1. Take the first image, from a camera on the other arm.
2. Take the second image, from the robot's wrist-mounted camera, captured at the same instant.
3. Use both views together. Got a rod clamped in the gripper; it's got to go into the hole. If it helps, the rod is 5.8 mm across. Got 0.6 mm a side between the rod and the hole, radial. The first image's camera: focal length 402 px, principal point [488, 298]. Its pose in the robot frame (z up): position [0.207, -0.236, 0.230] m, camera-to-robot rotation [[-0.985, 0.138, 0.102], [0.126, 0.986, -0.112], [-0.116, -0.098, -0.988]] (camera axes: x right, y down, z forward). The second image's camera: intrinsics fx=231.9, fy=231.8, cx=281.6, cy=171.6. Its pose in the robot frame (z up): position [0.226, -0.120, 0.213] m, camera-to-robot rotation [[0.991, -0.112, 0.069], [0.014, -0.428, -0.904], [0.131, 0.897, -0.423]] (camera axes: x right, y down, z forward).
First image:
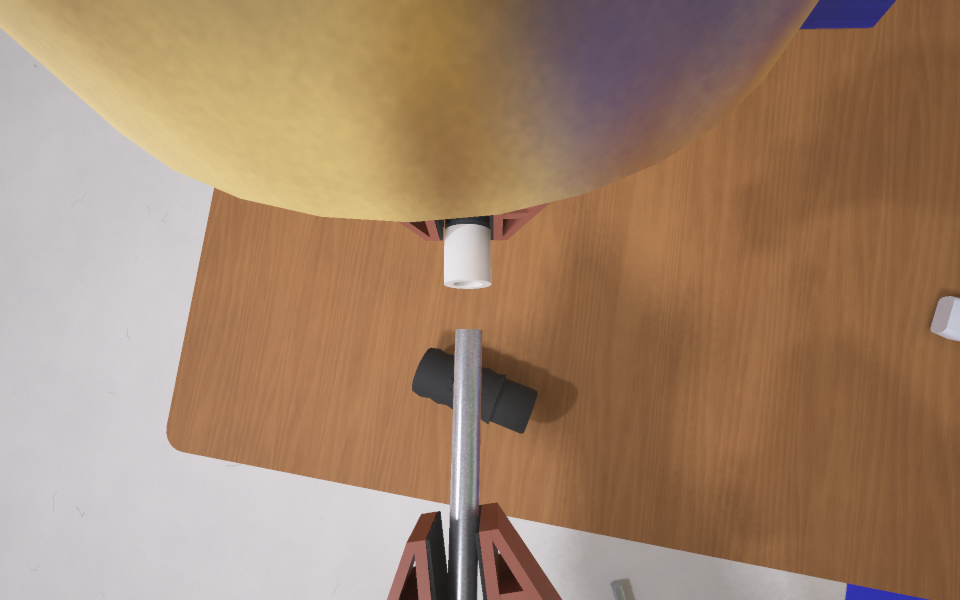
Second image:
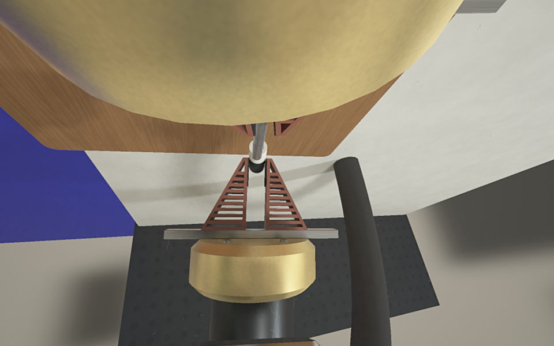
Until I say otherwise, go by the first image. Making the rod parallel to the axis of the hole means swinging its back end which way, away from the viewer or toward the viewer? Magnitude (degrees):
0 degrees
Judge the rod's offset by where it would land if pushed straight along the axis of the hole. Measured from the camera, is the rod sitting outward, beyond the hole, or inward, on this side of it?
Inward
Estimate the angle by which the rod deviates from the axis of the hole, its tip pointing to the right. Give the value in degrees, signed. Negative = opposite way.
1
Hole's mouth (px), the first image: [467, 284]
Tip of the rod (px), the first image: [468, 330]
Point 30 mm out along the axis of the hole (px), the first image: [467, 406]
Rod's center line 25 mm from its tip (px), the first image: [465, 452]
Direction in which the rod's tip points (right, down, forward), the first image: [0.02, -0.98, 0.18]
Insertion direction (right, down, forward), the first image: [-0.01, -0.99, 0.17]
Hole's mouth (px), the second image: [258, 146]
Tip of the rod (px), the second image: [256, 155]
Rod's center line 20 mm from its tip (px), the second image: [259, 139]
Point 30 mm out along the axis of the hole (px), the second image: [260, 120]
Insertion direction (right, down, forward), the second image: [-0.13, 0.38, 0.92]
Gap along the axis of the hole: 13 mm
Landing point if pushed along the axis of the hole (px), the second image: [256, 164]
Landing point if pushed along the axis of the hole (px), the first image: [468, 272]
